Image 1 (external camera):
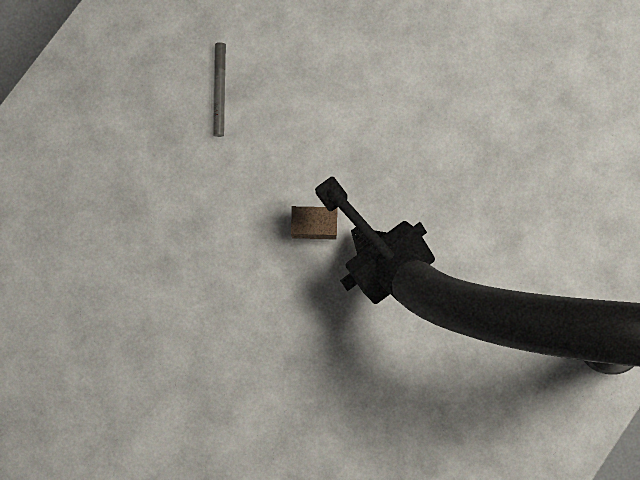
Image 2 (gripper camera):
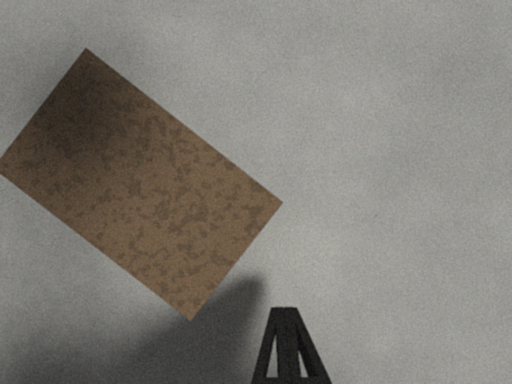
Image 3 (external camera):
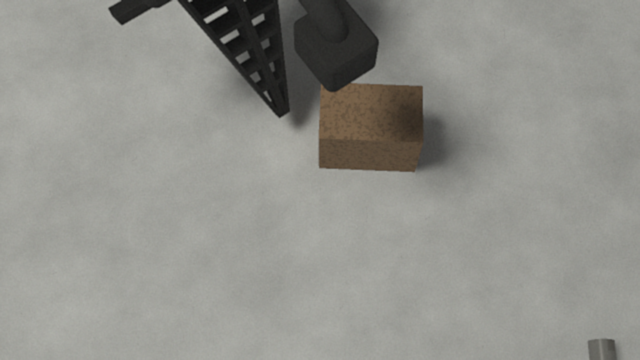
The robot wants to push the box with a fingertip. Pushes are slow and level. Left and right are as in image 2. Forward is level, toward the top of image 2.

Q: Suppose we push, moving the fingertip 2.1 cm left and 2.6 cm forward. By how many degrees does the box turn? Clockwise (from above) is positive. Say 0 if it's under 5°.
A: 0
